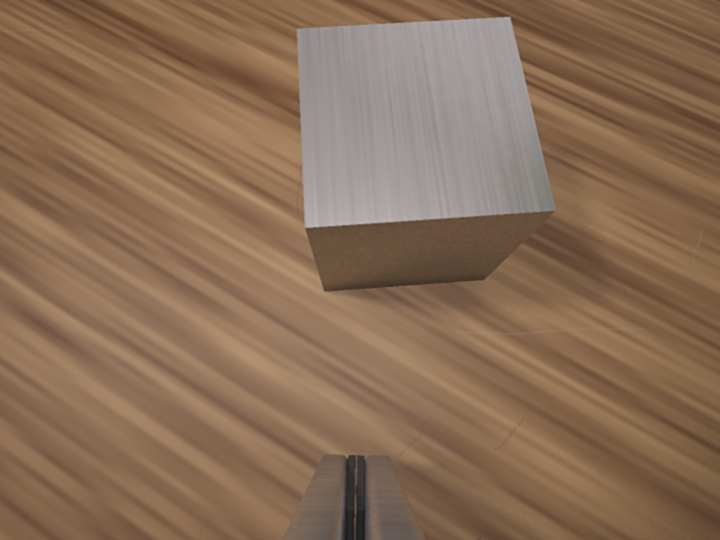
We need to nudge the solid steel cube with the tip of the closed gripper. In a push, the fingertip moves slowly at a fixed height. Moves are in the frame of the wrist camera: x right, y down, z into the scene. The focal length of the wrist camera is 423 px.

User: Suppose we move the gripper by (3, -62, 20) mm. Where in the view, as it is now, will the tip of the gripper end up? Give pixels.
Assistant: (368, 222)

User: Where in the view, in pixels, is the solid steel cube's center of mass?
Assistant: (404, 173)

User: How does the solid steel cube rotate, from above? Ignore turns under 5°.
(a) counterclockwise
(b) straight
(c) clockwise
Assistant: c

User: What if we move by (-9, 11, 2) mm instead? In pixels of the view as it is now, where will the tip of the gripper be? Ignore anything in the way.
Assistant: (320, 508)
